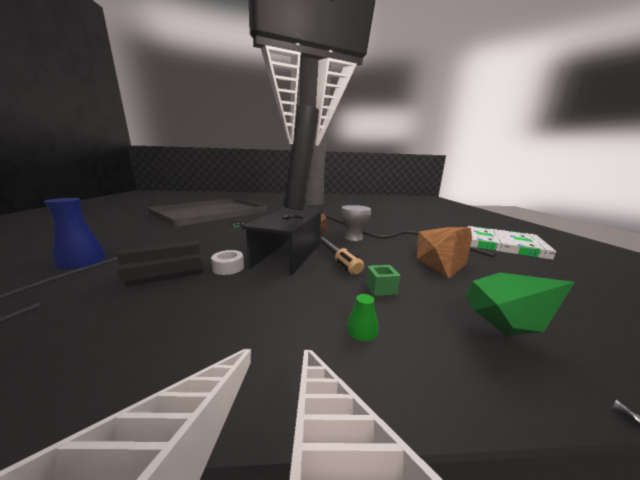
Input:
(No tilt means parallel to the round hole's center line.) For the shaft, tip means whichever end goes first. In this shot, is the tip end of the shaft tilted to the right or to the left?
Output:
It's tilted to the left.

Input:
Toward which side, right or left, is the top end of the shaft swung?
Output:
right
